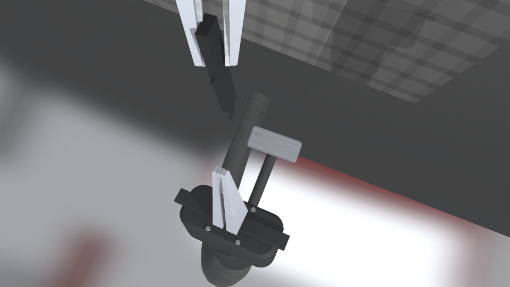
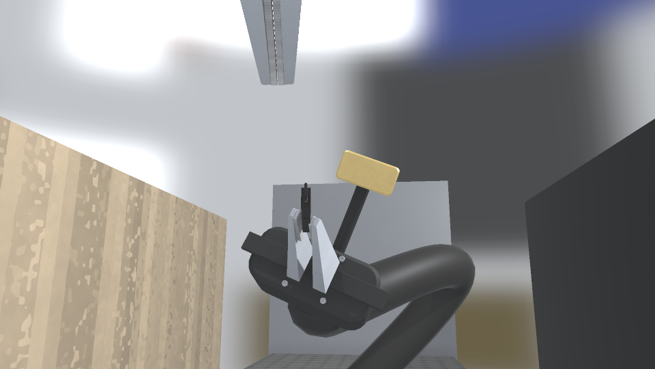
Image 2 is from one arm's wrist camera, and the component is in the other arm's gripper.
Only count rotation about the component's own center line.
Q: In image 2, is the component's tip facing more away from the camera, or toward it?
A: toward

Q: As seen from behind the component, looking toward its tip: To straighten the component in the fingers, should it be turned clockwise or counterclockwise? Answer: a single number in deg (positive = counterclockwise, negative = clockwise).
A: 24

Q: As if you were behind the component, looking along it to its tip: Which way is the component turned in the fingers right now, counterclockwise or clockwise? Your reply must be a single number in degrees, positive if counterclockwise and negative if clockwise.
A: -24

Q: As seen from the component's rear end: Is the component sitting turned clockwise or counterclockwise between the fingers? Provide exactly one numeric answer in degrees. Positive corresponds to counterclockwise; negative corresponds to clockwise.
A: -24

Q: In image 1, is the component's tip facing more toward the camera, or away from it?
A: away
